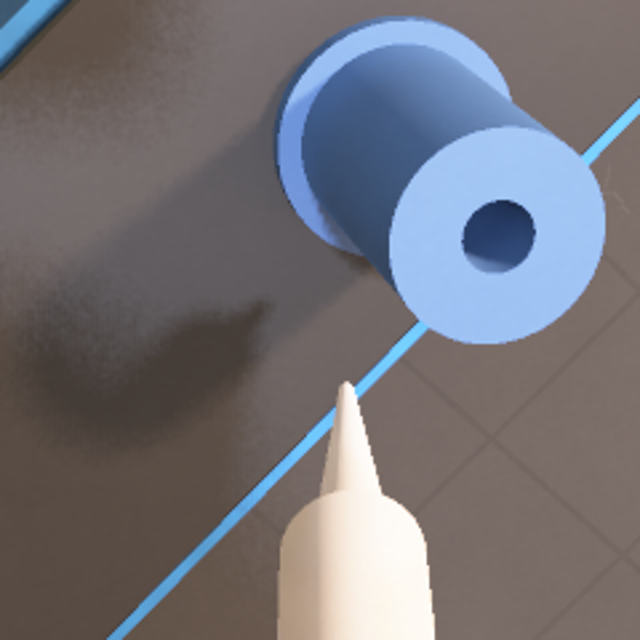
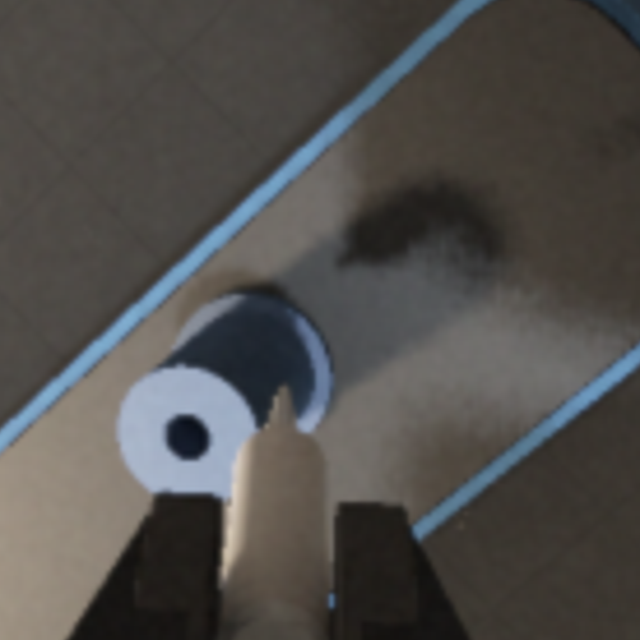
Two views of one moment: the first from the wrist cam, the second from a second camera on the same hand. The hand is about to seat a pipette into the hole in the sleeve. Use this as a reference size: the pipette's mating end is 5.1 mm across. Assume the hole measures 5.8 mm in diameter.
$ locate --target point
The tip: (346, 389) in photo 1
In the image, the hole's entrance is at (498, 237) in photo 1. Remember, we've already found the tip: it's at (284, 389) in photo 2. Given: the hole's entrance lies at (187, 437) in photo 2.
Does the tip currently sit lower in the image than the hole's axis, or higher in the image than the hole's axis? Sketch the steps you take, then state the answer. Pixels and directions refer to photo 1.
Tip at (346, 389), hole at (498, 237)
Gap along the axis ≈ 5.5 mm
Pushed straight in, it lands at (326, 361)
Its miss has a component of 105.6 px down in the image
Scale that way ≈ 12.61 px/mm
Offset = 105.6 / 12.61 = 8.4 mm
Answer: Lower
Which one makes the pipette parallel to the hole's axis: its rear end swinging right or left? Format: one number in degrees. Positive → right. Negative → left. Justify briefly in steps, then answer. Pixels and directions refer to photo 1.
Tip at (346, 389)
30 mm back along its center line: (354, 591)
If it were straight, that would be at (483, 581)
The difference has a component of 125.3 px left
At about 16.31 px/mm, that's 125.3 / 16.31 = 7.7 mm
Its rear end leans asin(7.7 / 30) = 15° that way, so its tip points right
Answer: 15
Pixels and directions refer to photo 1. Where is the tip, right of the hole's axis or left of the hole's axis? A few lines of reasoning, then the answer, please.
Tip at (346, 389), hole at (498, 237)
Gap along the axis ≈ 5.5 mm
Pushed straight in, it lands at (326, 361)
Its miss has a component of 173.3 px left
Scale that way ≈ 12.93 px/mm
Offset = 173.3 / 12.93 = 13.4 mm
Answer: Left
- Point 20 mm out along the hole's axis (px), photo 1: (599, 332)
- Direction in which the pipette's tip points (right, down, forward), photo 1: [-0.03, -0.29, 0.96]
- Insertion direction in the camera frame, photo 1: [-0.29, -0.28, 0.92]
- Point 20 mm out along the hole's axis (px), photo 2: (128, 496)
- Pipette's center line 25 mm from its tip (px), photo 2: (281, 466)
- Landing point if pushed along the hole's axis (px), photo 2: (297, 375)
